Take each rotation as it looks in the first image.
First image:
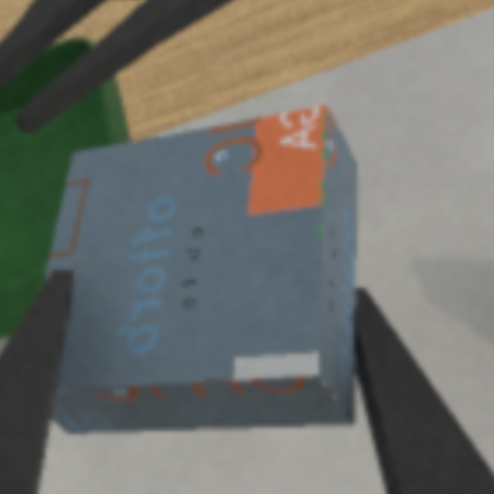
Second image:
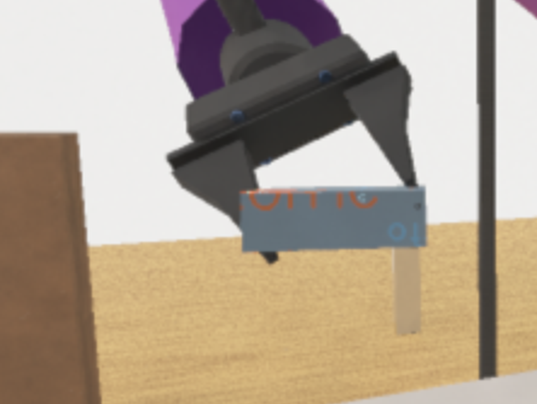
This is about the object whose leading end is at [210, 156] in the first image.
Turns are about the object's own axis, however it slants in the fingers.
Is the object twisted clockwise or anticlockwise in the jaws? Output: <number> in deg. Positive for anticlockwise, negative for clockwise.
27
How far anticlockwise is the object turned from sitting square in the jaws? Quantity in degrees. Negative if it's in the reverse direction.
27
